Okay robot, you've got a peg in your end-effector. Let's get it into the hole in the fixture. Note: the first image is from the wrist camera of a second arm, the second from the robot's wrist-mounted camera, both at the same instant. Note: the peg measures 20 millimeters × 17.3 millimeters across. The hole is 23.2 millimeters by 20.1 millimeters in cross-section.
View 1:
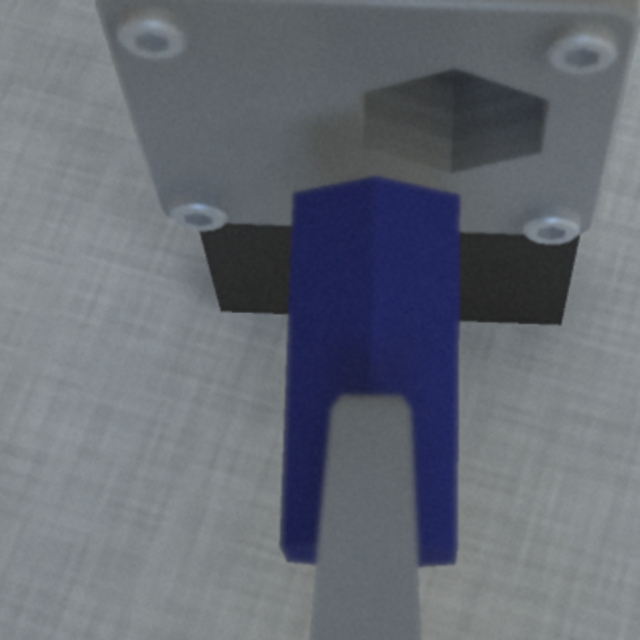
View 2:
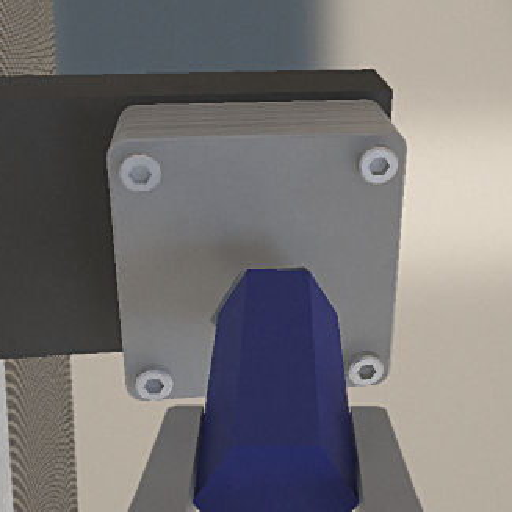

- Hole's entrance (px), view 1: (452, 123)
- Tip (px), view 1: (377, 210)
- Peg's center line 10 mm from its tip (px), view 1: (375, 300)
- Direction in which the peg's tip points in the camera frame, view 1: [0.02, -0.96, 0.29]
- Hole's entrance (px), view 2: (272, 316)
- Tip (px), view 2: (277, 314)
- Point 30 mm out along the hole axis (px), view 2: (292, 436)
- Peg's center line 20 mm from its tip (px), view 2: (277, 400)
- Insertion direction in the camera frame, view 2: [-0.11, -0.34, 0.93]
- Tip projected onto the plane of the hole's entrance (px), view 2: (271, 280)
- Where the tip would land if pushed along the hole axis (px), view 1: (382, 122)
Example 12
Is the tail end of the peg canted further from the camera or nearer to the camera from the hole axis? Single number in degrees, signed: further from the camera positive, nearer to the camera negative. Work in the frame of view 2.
1
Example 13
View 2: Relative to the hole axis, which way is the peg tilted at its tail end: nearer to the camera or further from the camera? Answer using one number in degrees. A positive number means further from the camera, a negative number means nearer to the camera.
1
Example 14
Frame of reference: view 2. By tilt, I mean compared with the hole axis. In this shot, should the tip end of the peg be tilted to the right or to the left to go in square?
It should be tilted to the left.
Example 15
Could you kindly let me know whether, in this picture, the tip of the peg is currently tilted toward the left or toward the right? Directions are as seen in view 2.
The tip is tilted toward the right.
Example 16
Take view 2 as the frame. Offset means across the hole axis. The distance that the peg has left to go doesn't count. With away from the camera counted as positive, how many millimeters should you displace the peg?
7.6 mm
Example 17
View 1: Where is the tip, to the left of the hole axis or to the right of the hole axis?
Left
